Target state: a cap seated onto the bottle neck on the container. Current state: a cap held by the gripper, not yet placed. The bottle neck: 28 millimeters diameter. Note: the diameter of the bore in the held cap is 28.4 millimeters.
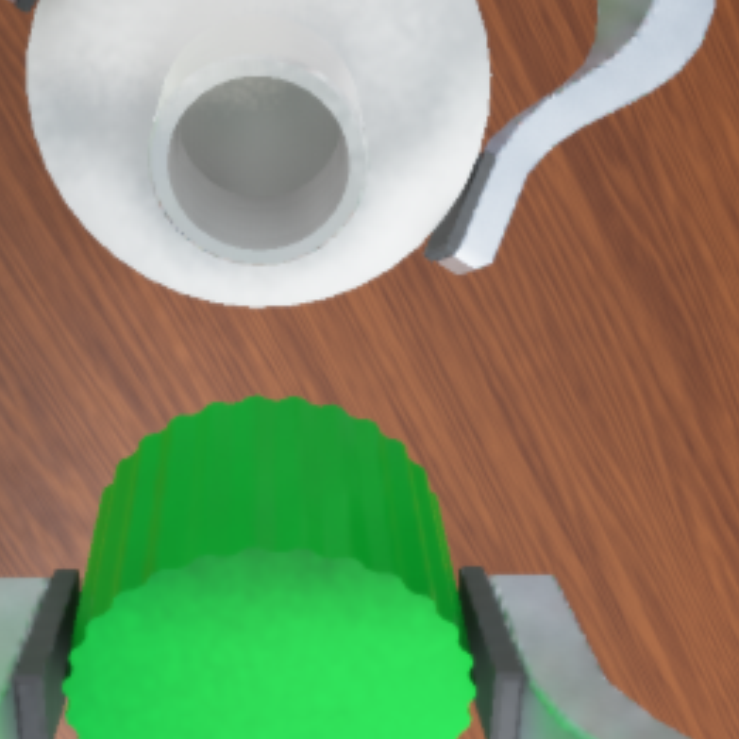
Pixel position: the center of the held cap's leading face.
(269, 540)

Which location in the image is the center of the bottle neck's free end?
(258, 166)

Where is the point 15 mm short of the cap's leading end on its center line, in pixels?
(270, 652)

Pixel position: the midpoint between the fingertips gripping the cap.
(270, 602)

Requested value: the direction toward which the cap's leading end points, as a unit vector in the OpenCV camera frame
[-0.03, -0.54, 0.84]

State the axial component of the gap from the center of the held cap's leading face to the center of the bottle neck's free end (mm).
49.0

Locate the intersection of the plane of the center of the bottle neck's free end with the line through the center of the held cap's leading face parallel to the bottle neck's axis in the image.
(269, 305)

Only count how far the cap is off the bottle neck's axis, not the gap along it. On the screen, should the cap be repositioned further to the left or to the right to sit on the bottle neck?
It should be repositioned further to the left.

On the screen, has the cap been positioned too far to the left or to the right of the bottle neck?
It has been positioned too far to the right.

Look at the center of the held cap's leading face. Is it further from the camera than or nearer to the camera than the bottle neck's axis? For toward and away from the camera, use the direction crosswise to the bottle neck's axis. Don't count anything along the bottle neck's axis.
further

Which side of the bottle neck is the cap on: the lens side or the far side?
the far side
